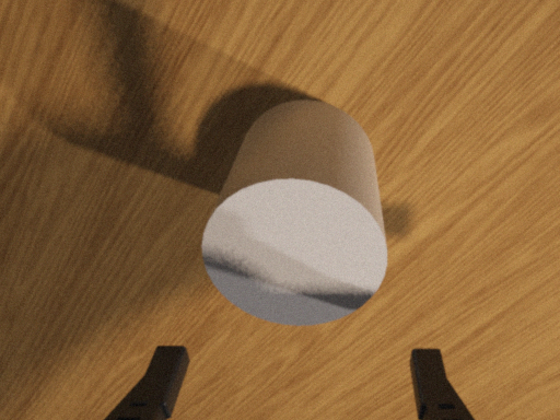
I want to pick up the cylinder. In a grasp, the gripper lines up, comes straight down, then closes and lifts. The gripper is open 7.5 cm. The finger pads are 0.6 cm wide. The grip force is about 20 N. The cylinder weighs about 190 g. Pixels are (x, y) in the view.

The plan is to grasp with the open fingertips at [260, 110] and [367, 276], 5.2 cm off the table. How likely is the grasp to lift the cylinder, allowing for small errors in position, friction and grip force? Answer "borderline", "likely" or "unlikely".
likely
